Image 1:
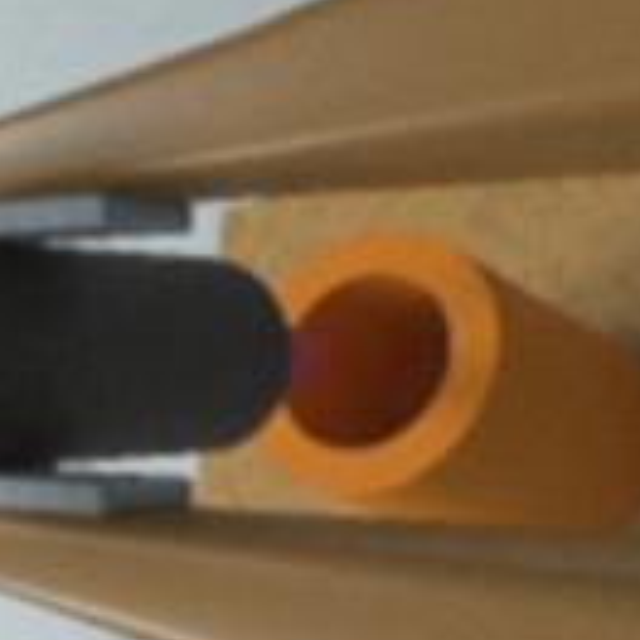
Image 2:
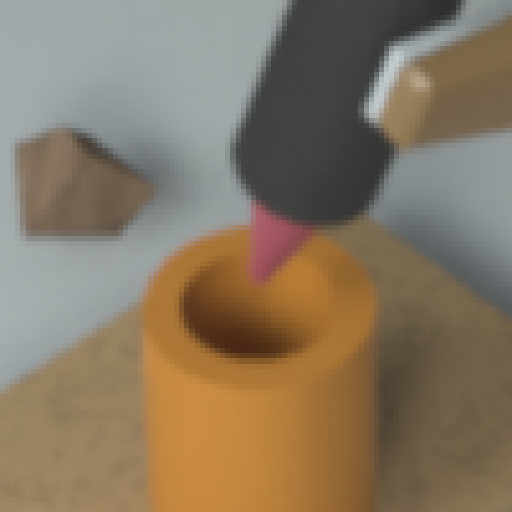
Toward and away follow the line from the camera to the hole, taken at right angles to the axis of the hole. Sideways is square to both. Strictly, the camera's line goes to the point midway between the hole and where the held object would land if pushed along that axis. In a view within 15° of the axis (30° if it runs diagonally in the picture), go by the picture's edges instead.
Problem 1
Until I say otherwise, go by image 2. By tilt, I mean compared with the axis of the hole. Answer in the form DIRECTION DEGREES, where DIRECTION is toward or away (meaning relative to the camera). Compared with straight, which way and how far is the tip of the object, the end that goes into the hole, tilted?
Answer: away 10
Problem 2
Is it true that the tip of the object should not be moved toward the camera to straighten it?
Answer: No
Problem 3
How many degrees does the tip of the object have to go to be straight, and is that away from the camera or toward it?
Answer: 10°, toward the camera
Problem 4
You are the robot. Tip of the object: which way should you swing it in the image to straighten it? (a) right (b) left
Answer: a
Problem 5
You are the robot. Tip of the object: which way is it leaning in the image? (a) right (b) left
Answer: b
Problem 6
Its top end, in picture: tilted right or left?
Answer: right
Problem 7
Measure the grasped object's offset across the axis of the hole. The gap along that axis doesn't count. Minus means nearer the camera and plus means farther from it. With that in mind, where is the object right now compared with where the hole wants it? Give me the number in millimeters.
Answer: -1.2 mm
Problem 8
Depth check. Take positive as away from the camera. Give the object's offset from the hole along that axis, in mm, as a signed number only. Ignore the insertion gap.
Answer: -1.2
